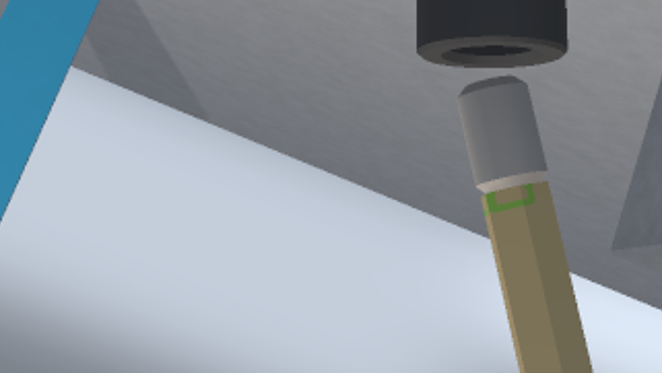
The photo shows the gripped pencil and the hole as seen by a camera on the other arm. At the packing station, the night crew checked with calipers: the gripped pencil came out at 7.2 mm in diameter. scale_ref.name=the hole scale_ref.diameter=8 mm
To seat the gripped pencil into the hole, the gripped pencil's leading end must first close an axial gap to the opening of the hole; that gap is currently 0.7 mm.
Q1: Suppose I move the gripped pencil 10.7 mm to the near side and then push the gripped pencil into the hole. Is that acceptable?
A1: No. Swing the gripped pencil's back end 12° left, pivoting on its leading end. Then make that move, and guide it straight in.
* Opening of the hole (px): (491, 55)
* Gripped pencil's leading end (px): (489, 82)
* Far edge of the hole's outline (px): (492, 63)
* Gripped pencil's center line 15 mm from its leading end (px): (524, 232)
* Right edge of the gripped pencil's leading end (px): (515, 77)
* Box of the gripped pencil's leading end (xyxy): [464, 75, 515, 89]
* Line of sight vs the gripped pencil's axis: 81°
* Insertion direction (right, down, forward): [0.01, -0.96, 0.27]
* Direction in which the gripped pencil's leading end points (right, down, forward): [-0.19, -0.94, 0.28]
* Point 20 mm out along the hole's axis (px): (496, 277)
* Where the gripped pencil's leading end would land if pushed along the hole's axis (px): (489, 75)
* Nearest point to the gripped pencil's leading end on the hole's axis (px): (492, 62)
